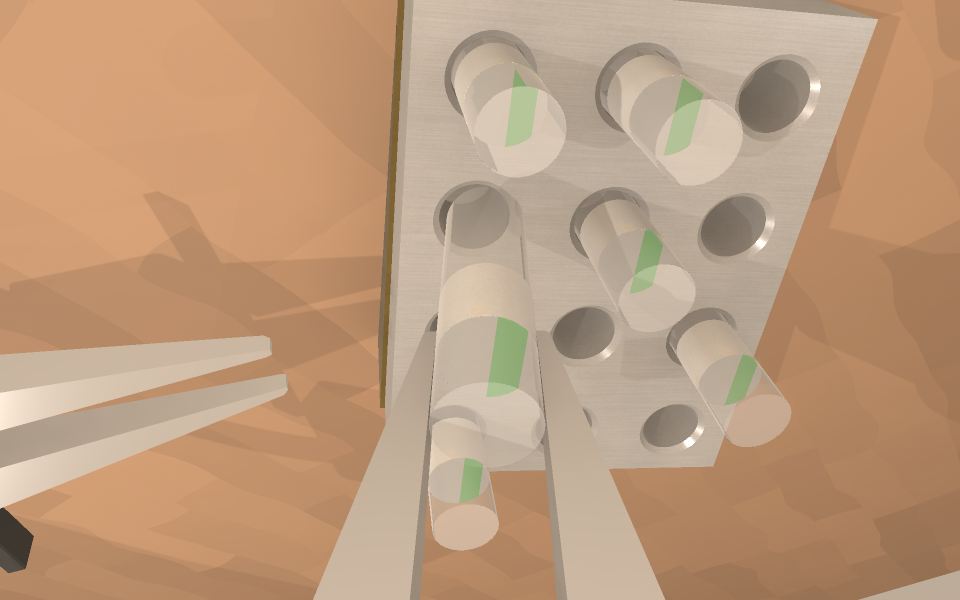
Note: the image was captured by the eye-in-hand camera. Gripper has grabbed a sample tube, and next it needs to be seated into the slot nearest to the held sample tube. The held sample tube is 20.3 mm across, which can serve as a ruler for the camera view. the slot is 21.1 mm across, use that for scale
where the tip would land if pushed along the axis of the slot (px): [475, 188]
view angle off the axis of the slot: 27°
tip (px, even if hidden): [485, 220]
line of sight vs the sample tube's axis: 28°
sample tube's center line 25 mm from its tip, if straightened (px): [500, 267]
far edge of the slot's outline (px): [484, 250]
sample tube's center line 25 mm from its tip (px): [485, 270]
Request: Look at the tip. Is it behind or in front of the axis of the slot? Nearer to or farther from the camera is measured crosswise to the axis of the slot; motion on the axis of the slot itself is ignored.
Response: in front
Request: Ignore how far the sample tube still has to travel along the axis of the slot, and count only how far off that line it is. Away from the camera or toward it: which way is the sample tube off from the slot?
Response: toward
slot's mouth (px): [475, 220]
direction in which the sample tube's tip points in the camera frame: [0.00, -0.55, 0.83]
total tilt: 8°
